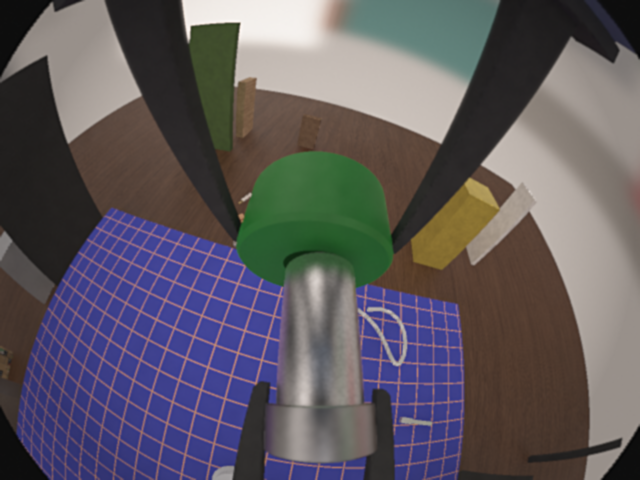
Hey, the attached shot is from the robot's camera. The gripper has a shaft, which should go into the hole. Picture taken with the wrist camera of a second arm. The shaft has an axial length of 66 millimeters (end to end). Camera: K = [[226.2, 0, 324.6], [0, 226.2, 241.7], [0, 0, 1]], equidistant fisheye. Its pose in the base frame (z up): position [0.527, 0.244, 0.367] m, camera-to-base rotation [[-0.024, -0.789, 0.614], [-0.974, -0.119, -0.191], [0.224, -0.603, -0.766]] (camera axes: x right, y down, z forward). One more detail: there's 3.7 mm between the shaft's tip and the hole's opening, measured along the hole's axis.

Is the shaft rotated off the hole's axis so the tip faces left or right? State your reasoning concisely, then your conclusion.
Tip at x=319, y=269
50 mm back along its center line: x=320, y=403
If it were straight, that would be at x=312, y=401
The difference has a component of 7.0 px right
At about 3.15 px/mm, that's 7.0 / 3.15 = 2.2 mm
Its rear end leans asin(2.2 / 50) = 3° that way, so its tip points left
Final answer: left

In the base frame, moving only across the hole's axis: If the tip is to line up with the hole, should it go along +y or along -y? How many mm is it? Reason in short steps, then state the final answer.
Move right ≈ -2.2 mm, along [-0.06, -0.98, 0.16]
Move farther from the camera ≈ 5.1 mm, along [0.10, -0.17, -0.98]
y: -2.2 × -0.98 + 5.1 × -0.17 = 1.3 mm
Final answer: +y, 1.3 mm

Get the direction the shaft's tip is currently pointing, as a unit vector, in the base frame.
[1.00, -0.02, -0.04]

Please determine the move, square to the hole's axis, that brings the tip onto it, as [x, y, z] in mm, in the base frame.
[0.6, 1.3, -5.3]

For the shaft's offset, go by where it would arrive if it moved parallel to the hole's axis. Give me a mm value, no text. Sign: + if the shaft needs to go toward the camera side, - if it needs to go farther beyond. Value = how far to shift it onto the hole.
-5.1

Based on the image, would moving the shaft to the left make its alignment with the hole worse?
No

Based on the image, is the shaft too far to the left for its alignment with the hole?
No

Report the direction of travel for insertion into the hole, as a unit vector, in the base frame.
[0.99, -0.04, 0.10]

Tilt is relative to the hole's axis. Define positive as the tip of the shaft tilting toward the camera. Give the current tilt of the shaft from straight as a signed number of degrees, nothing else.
-8

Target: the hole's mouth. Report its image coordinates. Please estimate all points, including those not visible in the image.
x=314, y=266

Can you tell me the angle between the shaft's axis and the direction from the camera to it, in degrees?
56 degrees

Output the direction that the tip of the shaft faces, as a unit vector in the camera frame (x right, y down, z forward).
[-0.01, -0.76, 0.65]

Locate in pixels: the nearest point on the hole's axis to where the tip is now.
x=314, y=274

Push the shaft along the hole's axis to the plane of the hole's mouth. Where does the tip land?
x=320, y=261
